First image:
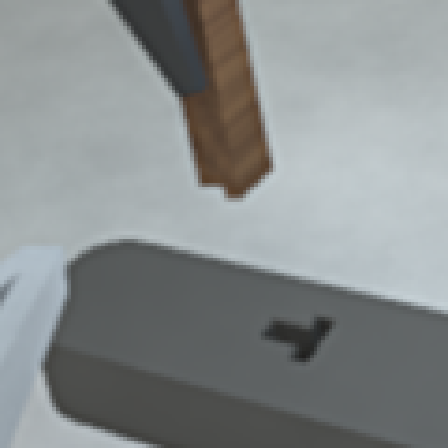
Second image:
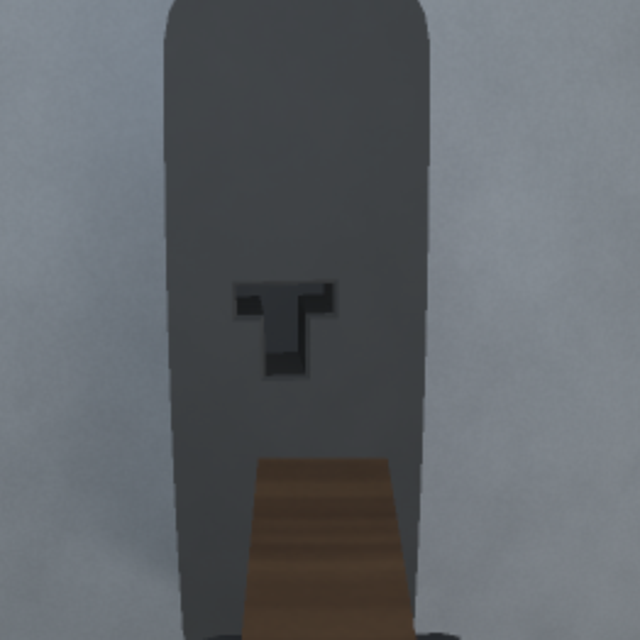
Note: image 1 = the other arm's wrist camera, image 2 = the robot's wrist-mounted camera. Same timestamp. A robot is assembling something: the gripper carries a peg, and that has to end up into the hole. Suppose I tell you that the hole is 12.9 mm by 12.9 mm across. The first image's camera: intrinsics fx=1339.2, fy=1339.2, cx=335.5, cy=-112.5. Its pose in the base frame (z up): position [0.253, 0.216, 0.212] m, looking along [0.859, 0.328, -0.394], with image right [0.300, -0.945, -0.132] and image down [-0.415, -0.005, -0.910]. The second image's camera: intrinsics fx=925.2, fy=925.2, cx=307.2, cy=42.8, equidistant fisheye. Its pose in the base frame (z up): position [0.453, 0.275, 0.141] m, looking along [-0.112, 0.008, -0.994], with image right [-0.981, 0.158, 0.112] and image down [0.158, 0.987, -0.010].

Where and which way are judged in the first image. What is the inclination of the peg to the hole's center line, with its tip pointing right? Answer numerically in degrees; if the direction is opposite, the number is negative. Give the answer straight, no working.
1

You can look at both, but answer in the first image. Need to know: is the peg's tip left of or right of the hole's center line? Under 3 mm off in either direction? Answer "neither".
left

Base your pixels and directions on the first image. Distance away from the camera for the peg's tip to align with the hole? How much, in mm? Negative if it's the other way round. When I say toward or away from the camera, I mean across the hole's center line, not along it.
-4.5

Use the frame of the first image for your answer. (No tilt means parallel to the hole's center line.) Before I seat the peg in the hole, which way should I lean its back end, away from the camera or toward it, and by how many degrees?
Toward the camera, by 9 degrees.

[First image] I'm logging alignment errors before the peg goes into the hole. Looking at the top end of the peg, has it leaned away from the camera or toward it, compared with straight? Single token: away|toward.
away
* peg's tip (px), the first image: (231, 181)
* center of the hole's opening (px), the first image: (293, 332)
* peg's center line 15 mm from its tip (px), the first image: (216, 112)
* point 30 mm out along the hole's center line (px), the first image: (271, 214)
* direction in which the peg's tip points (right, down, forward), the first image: [0.18, 0.95, 0.25]
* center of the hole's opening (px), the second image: (285, 331)
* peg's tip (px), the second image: (322, 510)
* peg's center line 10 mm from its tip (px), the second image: (323, 570)
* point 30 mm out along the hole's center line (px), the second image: (311, 416)
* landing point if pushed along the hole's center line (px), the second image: (288, 386)
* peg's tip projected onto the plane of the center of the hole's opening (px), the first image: (260, 325)

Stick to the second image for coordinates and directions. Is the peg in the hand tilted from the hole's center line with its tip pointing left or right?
right

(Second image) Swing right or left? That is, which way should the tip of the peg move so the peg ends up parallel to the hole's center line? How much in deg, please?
8 degrees left
